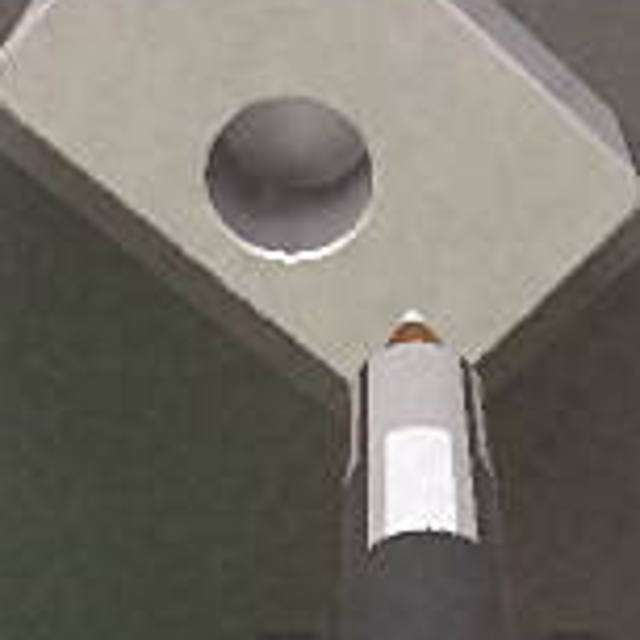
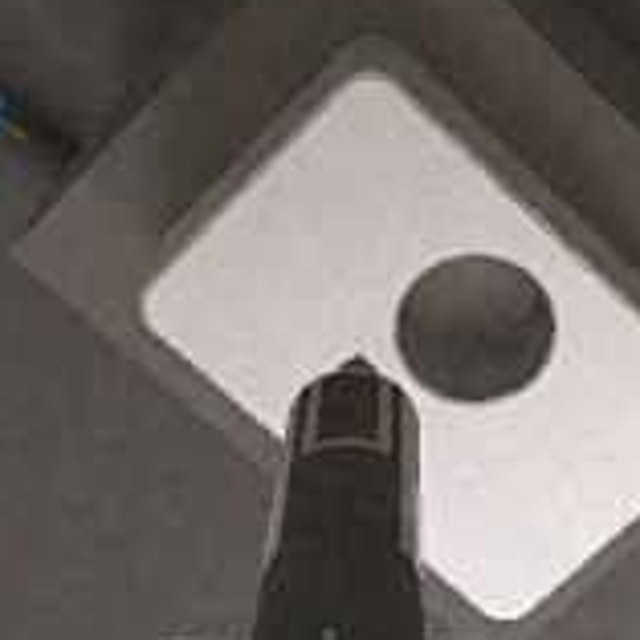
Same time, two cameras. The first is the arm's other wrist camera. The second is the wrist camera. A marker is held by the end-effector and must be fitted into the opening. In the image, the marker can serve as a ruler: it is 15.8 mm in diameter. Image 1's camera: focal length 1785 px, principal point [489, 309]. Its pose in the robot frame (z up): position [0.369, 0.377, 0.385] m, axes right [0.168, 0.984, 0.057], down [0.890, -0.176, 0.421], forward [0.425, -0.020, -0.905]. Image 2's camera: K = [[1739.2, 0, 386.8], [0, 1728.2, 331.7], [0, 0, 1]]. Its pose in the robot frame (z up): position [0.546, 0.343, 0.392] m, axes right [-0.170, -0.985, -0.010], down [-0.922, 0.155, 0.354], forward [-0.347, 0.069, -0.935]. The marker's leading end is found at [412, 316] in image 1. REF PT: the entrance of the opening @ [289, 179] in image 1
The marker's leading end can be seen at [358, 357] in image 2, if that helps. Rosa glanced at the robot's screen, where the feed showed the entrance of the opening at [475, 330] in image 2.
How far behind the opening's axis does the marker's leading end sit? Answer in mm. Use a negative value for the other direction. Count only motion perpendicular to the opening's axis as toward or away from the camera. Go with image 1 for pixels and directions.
6.4
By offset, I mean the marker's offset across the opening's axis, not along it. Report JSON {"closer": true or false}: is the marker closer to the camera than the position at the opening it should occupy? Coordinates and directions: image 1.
{"closer": false}
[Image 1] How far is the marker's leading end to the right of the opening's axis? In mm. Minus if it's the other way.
17.0
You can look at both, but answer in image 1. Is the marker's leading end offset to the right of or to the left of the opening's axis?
right
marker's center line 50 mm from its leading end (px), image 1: [421, 525]
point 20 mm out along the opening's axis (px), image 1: [282, 234]
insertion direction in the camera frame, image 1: [-0.06, -0.42, 0.91]
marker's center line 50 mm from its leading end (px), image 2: [345, 532]
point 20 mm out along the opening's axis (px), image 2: [480, 381]
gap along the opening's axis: 30.2 mm
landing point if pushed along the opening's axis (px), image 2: [363, 282]
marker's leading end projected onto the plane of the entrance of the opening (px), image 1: [408, 226]
